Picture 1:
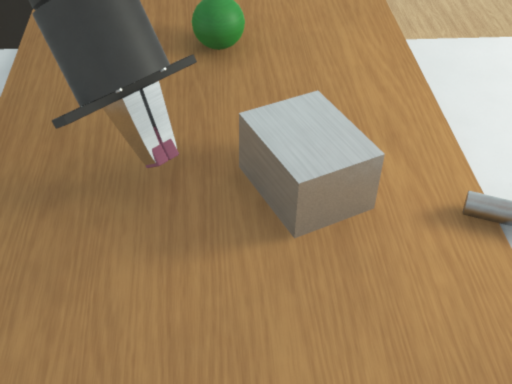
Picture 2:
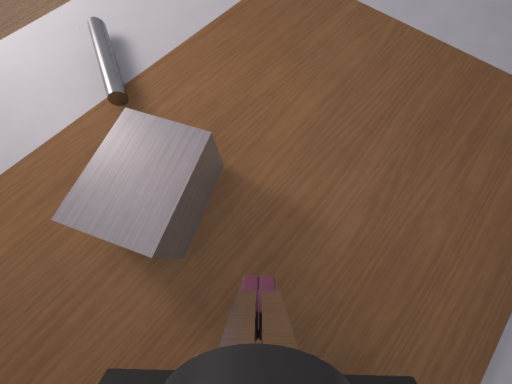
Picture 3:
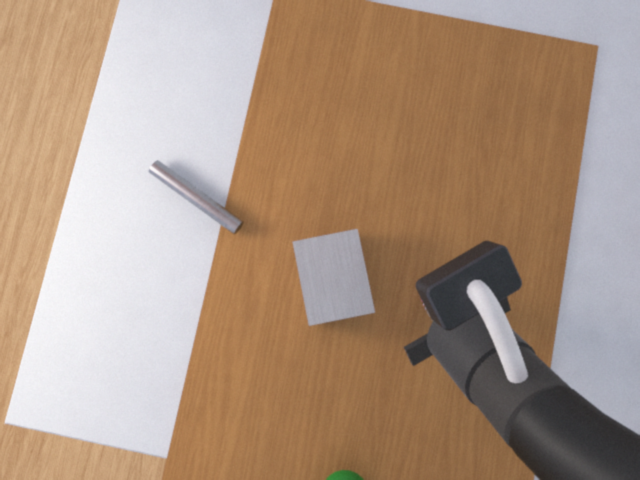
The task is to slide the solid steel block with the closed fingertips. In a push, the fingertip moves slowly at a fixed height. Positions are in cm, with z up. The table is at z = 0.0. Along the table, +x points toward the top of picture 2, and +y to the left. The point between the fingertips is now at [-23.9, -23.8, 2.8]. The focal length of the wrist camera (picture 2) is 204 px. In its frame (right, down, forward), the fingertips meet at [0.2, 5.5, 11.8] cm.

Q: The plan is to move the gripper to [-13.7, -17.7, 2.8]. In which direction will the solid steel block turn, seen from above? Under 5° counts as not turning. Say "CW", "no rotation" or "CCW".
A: CCW

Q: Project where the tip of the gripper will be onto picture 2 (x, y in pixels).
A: [176, 137]

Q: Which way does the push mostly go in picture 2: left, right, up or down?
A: up

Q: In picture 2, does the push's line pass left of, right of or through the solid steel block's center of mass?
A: Right of it

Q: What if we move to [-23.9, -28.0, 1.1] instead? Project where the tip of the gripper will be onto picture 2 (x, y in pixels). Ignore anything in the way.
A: [323, 285]

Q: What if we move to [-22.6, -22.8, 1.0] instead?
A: [244, 265]

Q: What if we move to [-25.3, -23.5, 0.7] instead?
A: [254, 308]
